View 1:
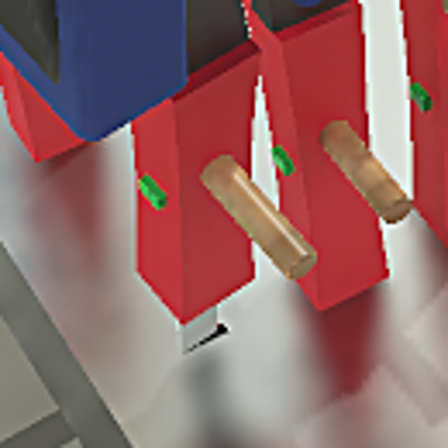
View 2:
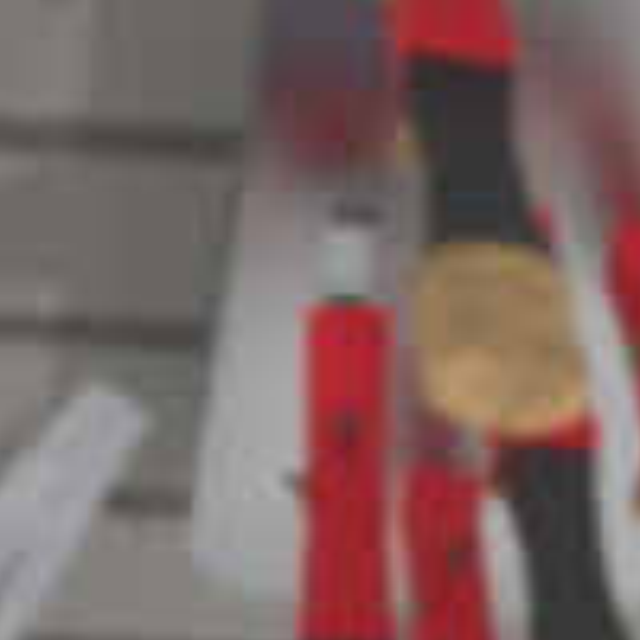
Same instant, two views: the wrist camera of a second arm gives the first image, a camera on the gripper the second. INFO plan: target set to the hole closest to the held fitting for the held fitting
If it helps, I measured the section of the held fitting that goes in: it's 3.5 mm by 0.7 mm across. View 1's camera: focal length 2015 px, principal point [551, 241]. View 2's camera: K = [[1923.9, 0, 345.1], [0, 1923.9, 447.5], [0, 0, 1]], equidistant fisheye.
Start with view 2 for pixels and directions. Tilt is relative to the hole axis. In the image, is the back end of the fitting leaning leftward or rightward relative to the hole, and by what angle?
Leftward, 2°
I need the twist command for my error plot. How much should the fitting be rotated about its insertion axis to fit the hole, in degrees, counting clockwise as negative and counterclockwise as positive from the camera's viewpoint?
-9°
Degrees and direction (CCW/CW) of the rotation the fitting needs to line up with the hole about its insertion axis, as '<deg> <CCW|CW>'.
9 CW
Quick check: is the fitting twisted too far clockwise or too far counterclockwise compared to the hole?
counterclockwise
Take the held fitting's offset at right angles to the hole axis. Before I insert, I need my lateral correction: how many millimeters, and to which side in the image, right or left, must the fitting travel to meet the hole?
1.1 mm, right
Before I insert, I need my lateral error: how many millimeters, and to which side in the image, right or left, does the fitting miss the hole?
1.1 mm, left
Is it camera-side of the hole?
No.
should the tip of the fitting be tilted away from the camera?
yes
